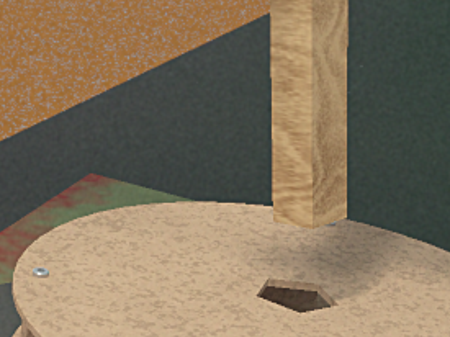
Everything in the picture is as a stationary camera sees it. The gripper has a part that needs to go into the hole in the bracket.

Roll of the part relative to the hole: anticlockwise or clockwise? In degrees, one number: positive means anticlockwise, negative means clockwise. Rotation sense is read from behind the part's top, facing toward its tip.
0
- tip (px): (308, 215)
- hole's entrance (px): (296, 295)
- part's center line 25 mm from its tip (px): (308, 131)
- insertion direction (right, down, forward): [-0.06, 0.90, 0.44]
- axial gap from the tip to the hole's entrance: 24.7 mm
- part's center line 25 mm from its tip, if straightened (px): (324, 131)
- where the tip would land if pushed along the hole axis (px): (293, 294)
